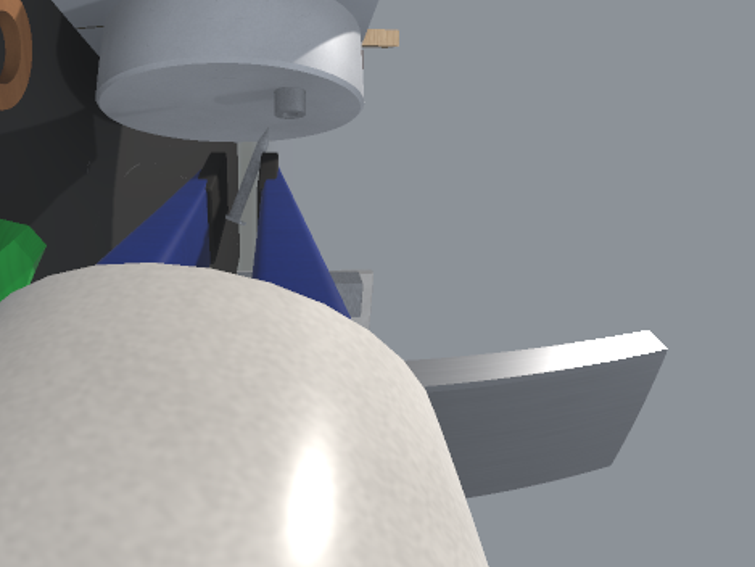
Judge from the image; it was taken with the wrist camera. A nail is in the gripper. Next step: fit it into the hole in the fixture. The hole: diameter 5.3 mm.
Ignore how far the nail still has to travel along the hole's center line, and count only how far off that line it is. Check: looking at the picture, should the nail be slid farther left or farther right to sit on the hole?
Farther right
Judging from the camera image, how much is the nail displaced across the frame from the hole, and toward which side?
6.7 mm toward the left
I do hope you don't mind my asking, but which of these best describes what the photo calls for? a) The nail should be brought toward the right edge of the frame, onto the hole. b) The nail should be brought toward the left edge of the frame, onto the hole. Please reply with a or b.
a
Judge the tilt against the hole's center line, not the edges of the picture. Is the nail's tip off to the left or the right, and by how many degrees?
The right, 20°
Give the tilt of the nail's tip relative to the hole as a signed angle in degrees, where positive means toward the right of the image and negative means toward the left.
+20°
